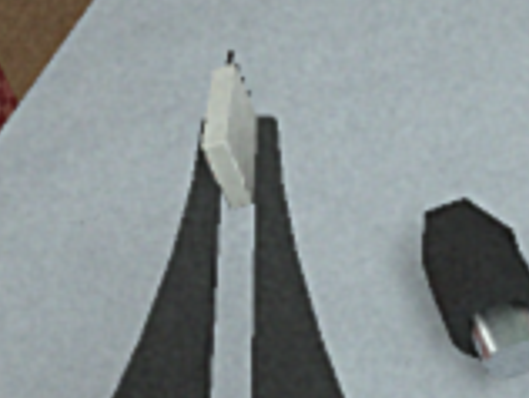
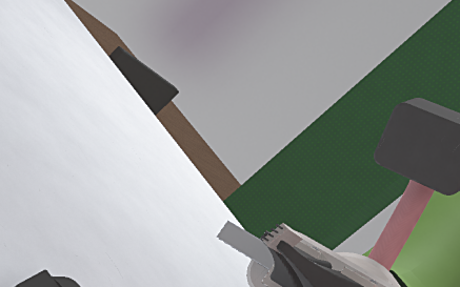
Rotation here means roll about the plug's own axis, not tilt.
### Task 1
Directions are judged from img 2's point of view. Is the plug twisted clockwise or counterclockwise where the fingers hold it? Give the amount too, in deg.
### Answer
clockwise, 19°
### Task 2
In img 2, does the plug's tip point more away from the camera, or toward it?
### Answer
toward
